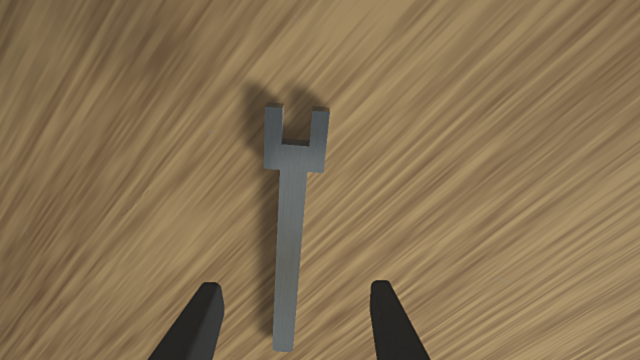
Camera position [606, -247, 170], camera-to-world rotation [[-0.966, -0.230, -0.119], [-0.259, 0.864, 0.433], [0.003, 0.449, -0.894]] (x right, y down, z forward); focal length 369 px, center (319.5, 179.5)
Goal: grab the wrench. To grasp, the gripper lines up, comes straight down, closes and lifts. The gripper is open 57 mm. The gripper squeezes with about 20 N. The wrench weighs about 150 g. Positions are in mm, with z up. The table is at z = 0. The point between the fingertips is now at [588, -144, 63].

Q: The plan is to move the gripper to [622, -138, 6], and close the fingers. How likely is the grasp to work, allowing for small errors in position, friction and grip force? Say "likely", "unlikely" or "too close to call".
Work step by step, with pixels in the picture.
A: Open fingertips: [180, 212] and [290, 211]
Their height above the table: 6 mm
Way in: a finger hits the wrench at [290, 222].
Answer: unlikely
